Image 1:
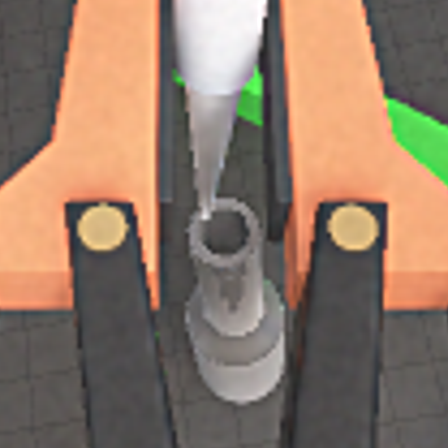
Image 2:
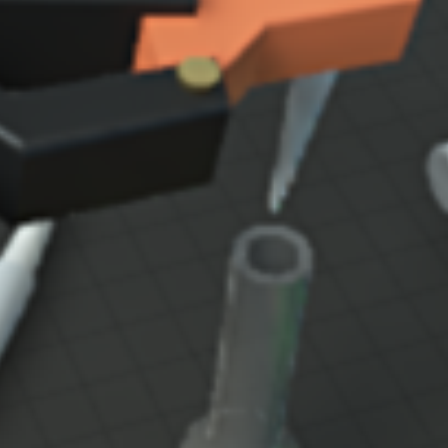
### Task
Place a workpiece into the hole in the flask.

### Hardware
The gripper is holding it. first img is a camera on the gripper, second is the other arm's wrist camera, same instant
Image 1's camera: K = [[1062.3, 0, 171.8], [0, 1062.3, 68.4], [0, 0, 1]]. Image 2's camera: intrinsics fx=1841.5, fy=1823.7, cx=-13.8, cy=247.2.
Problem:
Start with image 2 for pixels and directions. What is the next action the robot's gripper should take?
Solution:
Tilt the workpiece's rear end 5.1° left and 3.2° farther from the camera, pivoting on its bottom. Shift the workpiece 0.9 mm right and 2.5 mm closer to the camera. Then guide it straight in.
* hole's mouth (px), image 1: (224, 232)
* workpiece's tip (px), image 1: (205, 215)
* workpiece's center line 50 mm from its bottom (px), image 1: (216, 48)
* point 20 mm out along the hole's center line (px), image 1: (218, 188)
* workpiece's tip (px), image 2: (273, 205)
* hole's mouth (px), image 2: (272, 254)
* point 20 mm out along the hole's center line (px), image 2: (286, 163)
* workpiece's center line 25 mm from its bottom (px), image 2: (307, 94)
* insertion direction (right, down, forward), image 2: [0.02, 0.65, 0.76]
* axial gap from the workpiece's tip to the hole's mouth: 8.1 mm
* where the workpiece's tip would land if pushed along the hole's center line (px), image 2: (268, 241)
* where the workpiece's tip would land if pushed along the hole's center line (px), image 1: (208, 231)

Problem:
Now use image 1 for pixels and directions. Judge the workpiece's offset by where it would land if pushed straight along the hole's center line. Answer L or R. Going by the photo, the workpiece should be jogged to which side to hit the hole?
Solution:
R

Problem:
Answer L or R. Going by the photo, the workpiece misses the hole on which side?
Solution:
L
